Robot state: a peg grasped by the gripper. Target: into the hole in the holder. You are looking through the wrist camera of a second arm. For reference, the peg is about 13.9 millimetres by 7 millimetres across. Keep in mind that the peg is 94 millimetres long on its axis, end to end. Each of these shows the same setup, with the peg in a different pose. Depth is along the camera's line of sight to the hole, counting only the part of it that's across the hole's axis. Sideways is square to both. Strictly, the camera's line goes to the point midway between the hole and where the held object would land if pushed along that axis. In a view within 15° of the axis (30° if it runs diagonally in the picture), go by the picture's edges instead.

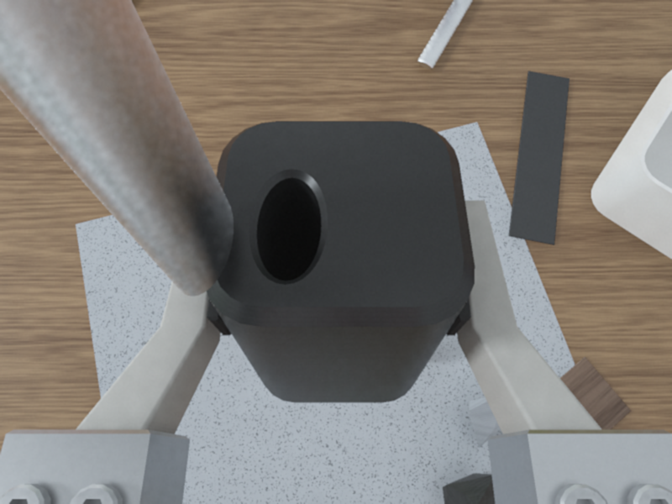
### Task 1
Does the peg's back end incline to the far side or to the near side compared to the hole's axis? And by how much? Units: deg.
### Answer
2° to the far side
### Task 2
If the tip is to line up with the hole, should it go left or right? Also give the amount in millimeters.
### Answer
10.1 mm right
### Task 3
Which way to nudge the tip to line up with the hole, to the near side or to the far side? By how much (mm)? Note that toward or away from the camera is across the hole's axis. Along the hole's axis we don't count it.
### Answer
0.4 mm to the far side
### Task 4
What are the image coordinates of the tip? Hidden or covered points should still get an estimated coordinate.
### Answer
(205, 243)
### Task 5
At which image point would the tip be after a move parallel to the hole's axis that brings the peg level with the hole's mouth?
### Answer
(209, 251)
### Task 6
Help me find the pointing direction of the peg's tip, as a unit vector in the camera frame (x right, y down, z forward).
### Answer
[0.07, 0.48, 0.87]
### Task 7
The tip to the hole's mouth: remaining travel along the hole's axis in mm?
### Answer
2.0 mm

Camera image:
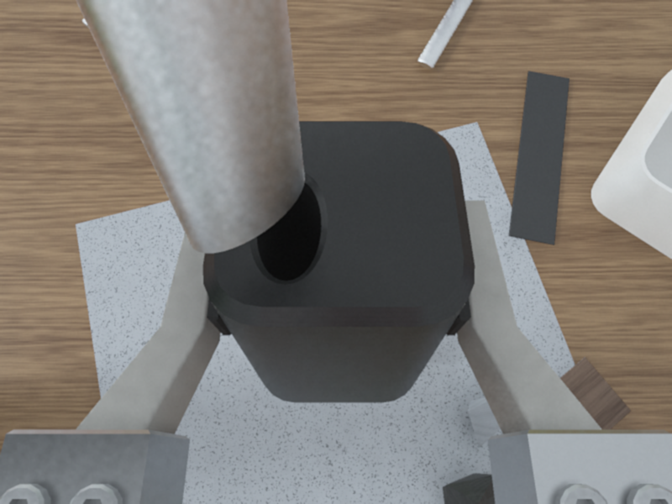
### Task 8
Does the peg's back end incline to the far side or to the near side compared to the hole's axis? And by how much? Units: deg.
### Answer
6° to the far side
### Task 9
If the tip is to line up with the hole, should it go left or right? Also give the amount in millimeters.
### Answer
3.7 mm right
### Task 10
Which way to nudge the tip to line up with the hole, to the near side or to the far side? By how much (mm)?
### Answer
3.8 mm to the far side
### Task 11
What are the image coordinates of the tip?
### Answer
(251, 211)
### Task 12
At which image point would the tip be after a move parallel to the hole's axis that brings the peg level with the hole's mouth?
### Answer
(264, 256)
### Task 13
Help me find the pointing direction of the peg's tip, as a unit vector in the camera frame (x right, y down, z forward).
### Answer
[0.01, 0.57, 0.82]
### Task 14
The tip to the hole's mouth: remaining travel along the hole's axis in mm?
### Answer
9.9 mm

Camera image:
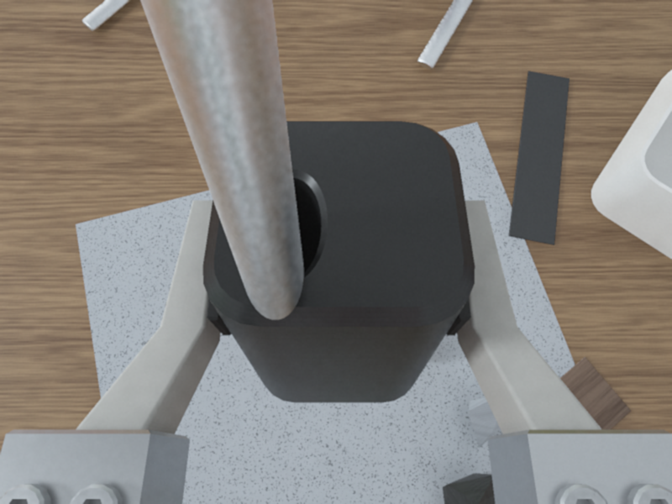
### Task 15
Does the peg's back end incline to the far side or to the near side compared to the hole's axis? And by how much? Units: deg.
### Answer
3° to the far side
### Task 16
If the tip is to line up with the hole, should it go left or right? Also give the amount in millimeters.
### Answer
3.0 mm right
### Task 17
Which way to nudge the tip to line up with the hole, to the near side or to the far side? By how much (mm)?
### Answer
5.8 mm to the far side
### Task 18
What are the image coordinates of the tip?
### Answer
(273, 267)
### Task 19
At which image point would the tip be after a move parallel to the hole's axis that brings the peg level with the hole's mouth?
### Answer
(273, 269)
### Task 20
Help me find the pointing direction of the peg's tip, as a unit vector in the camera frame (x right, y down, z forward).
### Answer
[-0.01, 0.52, 0.86]
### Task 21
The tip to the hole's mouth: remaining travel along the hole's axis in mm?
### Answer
0.5 mm

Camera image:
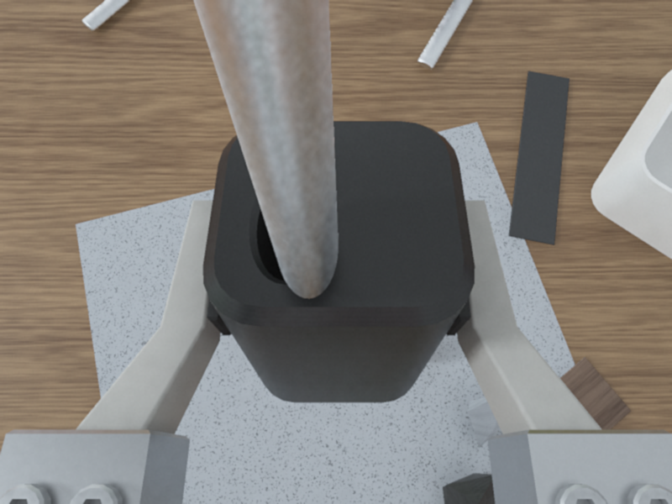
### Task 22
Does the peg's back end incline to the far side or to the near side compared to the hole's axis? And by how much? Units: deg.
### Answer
2° to the near side
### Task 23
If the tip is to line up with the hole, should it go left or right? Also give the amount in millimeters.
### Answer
1.9 mm left
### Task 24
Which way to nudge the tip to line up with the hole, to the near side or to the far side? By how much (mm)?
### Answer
4.4 mm to the far side
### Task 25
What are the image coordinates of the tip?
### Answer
(307, 244)
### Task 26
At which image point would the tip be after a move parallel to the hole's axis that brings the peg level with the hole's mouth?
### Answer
(308, 252)
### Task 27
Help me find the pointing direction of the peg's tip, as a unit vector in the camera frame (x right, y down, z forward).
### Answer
[0.02, 0.43, 0.90]
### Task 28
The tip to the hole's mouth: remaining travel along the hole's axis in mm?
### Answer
2.0 mm

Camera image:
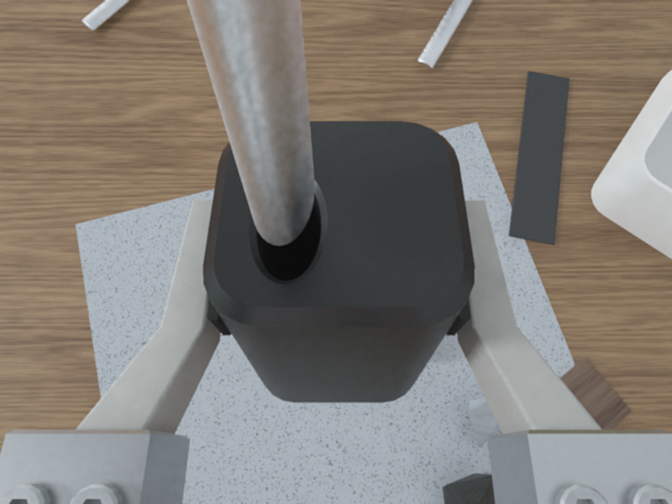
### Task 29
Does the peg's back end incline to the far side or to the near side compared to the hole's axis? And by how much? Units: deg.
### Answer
0°
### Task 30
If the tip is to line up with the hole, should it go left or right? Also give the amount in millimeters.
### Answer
0.0 mm
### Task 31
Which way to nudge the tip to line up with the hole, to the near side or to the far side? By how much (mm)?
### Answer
0.0 mm
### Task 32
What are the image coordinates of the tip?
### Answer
(283, 195)
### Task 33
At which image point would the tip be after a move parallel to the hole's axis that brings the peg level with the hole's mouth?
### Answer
(288, 223)
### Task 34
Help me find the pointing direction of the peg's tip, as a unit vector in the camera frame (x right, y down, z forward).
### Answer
[0.00, 0.47, 0.88]
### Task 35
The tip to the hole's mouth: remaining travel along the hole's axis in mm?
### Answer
6.0 mm

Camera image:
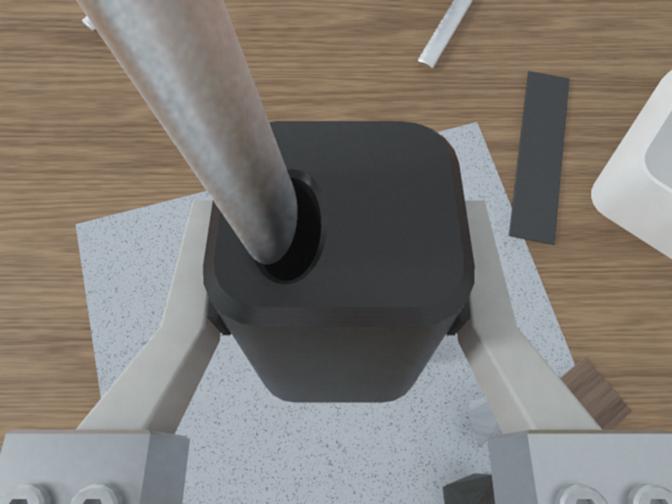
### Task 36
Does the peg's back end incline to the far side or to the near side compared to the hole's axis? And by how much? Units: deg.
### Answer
1° to the near side
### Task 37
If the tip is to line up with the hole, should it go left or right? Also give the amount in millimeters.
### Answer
2.0 mm right
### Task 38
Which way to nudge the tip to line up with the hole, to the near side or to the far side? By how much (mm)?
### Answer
0.6 mm to the near side
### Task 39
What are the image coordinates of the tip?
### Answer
(269, 214)
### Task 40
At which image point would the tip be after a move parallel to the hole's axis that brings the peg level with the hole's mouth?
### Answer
(271, 221)
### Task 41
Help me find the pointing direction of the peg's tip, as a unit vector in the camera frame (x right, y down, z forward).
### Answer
[0.12, 0.43, 0.90]
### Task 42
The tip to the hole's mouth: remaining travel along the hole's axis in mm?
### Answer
1.7 mm

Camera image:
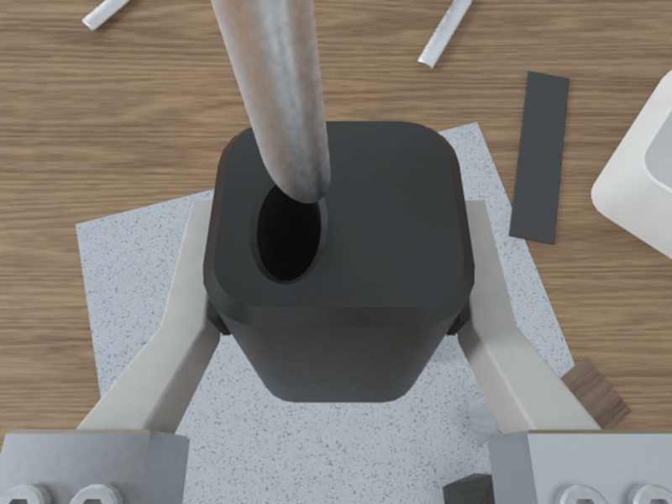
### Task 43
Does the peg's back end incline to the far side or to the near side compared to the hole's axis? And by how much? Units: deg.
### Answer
3° to the near side
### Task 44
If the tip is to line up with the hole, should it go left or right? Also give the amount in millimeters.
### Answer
1.9 mm left
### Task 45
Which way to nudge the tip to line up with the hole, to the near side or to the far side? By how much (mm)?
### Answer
3.9 mm to the near side
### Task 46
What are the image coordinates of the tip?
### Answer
(294, 157)
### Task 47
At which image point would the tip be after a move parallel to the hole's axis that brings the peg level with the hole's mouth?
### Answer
(299, 195)
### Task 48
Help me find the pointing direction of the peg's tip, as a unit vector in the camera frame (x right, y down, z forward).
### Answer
[0.04, 0.41, 0.91]
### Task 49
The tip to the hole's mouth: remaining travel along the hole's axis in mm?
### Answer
7.5 mm

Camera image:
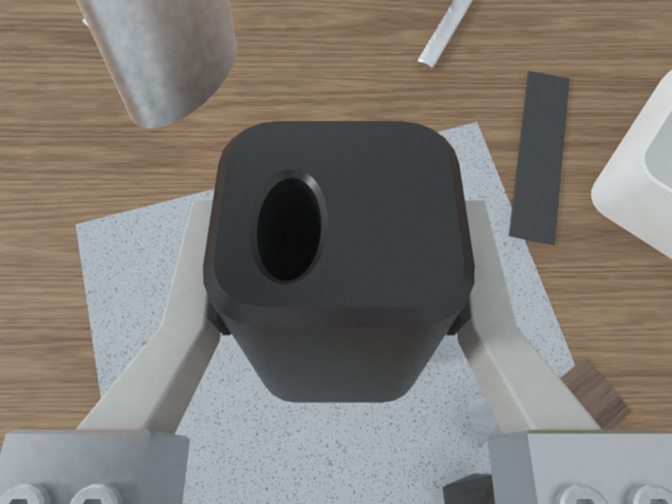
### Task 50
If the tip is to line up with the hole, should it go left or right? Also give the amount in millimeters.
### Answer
6.2 mm right
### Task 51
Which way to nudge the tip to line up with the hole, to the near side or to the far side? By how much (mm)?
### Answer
5.8 mm to the near side
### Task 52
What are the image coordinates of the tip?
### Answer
(187, 82)
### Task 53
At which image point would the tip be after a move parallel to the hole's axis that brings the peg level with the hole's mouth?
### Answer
(229, 198)
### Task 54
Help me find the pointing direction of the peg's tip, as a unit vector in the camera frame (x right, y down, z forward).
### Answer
[-0.05, 0.48, 0.88]
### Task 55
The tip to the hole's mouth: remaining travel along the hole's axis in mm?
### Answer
18.7 mm
